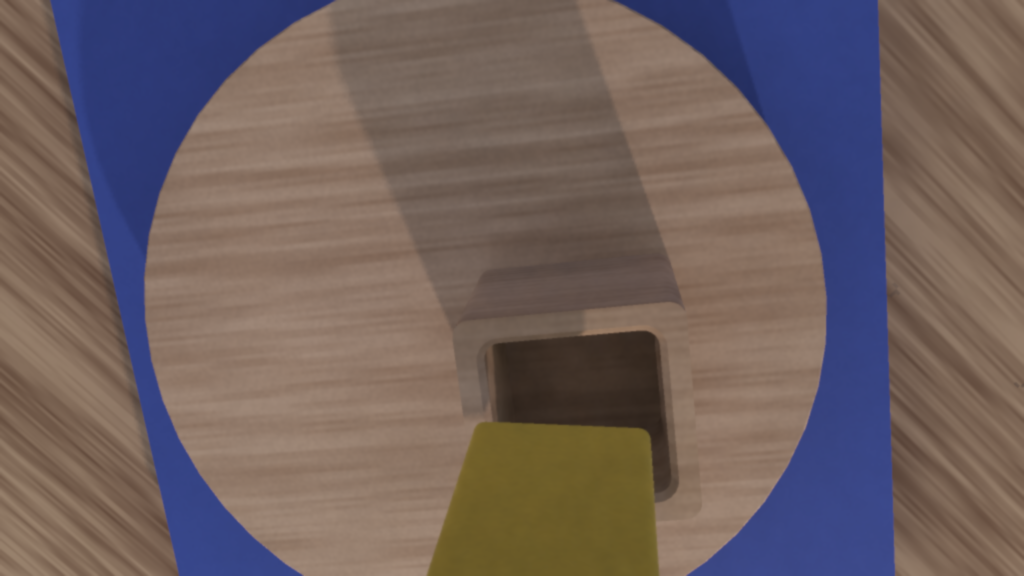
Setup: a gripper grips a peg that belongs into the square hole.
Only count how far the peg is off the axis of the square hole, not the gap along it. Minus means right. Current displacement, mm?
1.4 mm
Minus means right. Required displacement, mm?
-1.4 mm
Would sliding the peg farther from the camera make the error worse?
Yes
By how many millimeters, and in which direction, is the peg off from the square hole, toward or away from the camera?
6.2 mm away from the camera
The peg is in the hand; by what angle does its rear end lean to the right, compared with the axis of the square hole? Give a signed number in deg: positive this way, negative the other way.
-1
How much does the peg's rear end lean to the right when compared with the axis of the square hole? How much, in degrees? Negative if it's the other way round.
-1
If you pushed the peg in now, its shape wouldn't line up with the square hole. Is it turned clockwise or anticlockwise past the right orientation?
It's turned clockwise past it.
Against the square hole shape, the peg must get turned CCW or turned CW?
CCW
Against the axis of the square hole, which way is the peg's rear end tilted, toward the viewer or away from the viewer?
Away
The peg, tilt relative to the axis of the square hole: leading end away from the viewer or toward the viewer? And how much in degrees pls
3 deg toward
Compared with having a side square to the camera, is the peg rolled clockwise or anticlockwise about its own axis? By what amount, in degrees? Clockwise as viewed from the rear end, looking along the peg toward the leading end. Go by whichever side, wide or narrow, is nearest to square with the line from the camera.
5 deg anticlockwise
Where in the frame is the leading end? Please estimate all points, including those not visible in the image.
[560, 499]
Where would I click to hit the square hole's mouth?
[578, 421]
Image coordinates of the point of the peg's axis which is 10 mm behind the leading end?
[555, 549]
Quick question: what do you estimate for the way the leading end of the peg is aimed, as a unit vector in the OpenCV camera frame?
[0.10, -0.30, 0.95]
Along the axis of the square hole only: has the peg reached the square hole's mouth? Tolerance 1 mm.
No
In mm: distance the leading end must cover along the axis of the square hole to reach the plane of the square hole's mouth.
7.7 mm
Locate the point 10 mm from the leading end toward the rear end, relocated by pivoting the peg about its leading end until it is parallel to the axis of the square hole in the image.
[556, 545]
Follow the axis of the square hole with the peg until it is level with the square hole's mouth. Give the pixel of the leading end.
[563, 469]
